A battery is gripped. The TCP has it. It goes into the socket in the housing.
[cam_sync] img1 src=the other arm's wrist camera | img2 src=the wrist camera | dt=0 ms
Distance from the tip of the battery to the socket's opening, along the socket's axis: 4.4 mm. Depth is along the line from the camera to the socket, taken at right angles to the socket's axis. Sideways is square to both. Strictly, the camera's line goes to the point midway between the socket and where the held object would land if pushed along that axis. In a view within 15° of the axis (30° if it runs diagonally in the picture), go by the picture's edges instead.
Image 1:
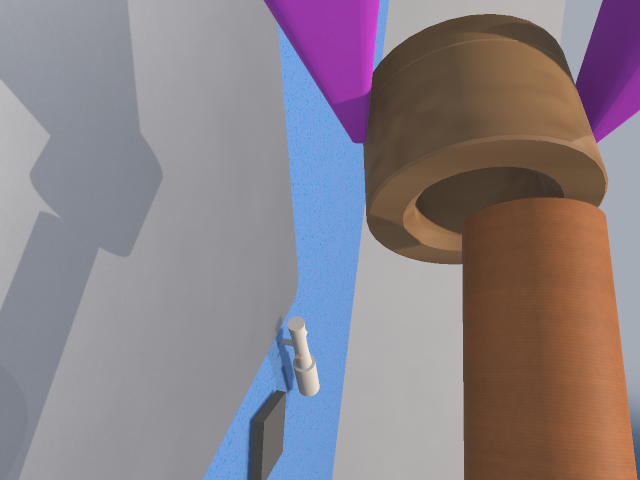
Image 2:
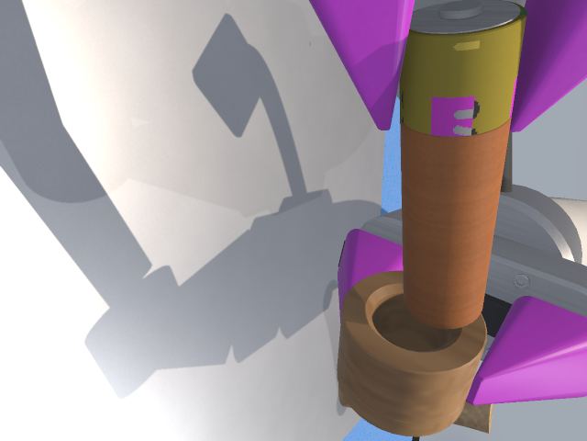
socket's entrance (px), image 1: [480, 214]
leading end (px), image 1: [530, 223]
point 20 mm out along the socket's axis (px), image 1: [503, 341]
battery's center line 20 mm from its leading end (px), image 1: [539, 370]
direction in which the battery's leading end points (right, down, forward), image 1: [0.09, -0.94, 0.33]
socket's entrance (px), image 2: [412, 314]
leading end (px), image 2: [442, 299]
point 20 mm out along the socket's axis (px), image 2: [426, 249]
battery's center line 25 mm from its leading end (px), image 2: [447, 219]
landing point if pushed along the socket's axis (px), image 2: [438, 312]
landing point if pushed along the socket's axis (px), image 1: [523, 197]
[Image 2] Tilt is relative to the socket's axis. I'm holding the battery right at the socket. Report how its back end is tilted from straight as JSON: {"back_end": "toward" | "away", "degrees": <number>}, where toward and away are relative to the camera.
{"back_end": "toward", "degrees": 8.6}
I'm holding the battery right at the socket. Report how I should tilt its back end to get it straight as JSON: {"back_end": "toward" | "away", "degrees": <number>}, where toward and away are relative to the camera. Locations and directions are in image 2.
{"back_end": "away", "degrees": 8.6}
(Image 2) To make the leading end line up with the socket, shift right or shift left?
left
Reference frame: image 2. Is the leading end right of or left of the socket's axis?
right
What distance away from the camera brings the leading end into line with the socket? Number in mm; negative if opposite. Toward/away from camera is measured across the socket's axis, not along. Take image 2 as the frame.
-3.3
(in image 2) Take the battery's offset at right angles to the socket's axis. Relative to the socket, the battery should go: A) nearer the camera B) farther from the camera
A
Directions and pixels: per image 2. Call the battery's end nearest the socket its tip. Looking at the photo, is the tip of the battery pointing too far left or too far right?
It's pointing too far right.
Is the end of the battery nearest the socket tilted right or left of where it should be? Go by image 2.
right
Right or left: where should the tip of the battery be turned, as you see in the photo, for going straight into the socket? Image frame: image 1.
left
